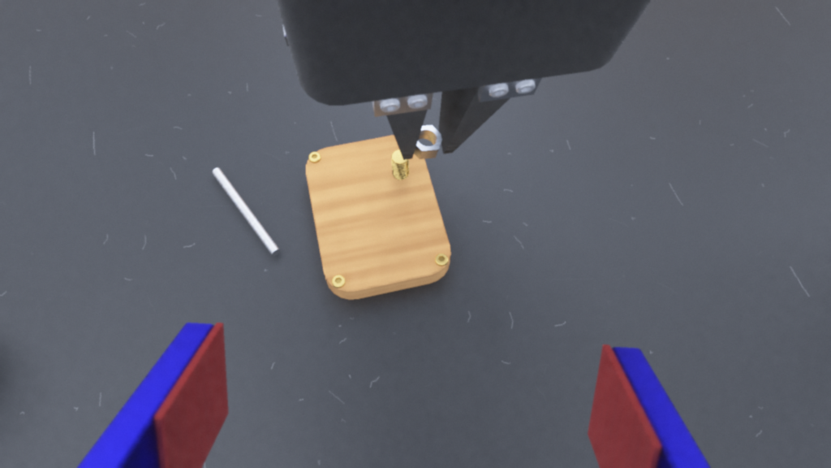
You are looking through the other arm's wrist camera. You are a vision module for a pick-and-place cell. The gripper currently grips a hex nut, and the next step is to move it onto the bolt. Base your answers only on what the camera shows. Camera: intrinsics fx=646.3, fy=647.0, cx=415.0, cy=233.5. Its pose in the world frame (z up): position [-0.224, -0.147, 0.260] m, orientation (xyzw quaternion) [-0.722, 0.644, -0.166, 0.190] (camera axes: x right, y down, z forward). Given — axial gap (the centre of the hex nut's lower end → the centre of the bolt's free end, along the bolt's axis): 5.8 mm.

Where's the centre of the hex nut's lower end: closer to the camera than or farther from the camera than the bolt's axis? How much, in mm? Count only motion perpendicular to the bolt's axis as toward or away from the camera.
0.7 mm farther

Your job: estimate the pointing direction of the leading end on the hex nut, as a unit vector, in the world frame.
[0.02, 0.17, -0.98]

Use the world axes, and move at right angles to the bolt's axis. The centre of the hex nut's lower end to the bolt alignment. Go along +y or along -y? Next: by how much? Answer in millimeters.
10.7 mm +y

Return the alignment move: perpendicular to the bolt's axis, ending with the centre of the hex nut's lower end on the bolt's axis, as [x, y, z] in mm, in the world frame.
[-2.1, 10.7, 0.0]
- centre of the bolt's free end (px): x=400, y=156
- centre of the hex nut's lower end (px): x=424, y=146
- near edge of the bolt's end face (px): x=400, y=163
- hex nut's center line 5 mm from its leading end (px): x=426, y=140
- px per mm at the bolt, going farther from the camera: 1.8
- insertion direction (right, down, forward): [0.00, 0.49, 0.87]
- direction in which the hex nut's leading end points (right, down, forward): [-0.17, 0.45, 0.88]
